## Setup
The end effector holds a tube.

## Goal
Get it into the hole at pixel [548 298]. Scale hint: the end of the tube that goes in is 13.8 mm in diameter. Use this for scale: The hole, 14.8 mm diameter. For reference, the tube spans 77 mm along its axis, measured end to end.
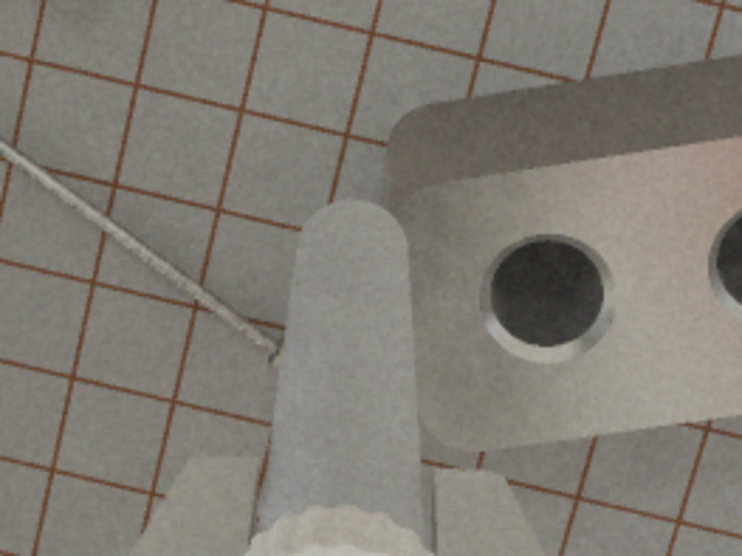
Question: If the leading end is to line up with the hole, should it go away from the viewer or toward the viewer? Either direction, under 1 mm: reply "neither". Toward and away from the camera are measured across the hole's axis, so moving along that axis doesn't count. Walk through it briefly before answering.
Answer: Leading end at (352, 249), hole at (548, 298)
Gap along the axis ≈ 6.9 mm
Pushed straight in, it lands at (353, 228)
Its miss has a component of 90.7 px toward the viewer
Scale that way ≈ 7.33 px/mm
Offset = 90.7 / 7.33 = 12.4 mm
So: Away
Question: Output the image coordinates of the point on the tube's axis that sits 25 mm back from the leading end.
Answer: (349, 338)
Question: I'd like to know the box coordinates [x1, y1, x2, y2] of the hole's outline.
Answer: [491, 245, 605, 352]
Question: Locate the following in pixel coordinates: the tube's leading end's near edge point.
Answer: (346, 202)
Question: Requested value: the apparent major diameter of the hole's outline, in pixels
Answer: 114 px
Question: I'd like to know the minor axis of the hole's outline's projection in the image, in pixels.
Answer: 106 px
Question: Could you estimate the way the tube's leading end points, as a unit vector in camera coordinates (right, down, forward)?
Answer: [0.04, -0.18, 0.98]
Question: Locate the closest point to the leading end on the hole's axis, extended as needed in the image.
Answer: (554, 321)
